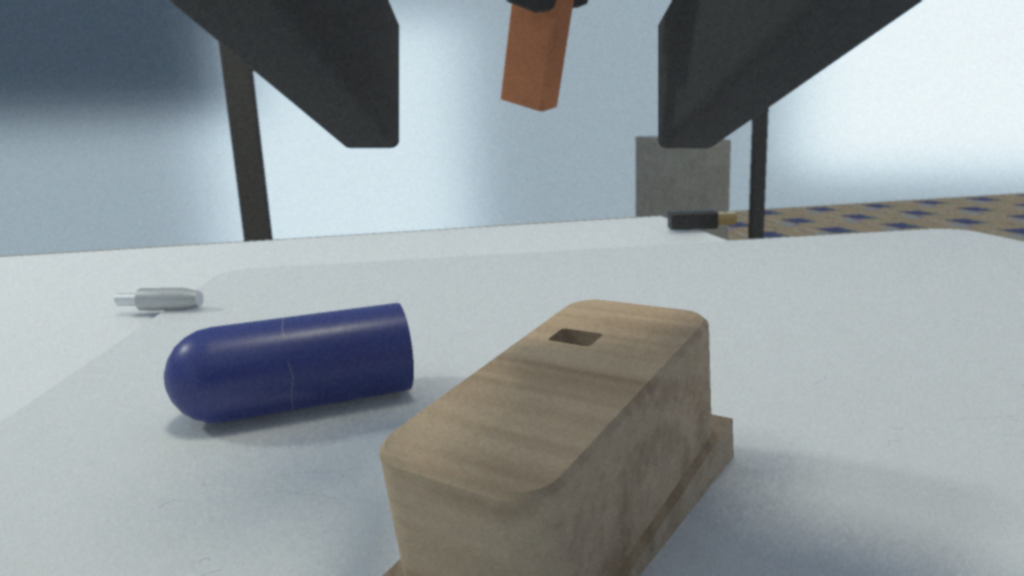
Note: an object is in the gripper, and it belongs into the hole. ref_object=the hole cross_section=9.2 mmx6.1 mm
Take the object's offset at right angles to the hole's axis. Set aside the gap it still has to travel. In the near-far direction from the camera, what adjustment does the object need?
Move it nearer the camera.
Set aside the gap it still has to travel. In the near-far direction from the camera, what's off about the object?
It's too far from the camera.
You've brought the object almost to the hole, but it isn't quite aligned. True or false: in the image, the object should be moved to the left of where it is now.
False
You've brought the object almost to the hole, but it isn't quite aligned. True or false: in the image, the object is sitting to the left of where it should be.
True
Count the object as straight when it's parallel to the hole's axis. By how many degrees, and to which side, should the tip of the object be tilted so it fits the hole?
13.9° to the right
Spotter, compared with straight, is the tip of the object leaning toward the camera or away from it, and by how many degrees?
Away from the camera, 10.2°
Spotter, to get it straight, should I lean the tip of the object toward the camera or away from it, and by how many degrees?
Toward the camera, 10.2°
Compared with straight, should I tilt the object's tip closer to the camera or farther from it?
Closer to the camera.
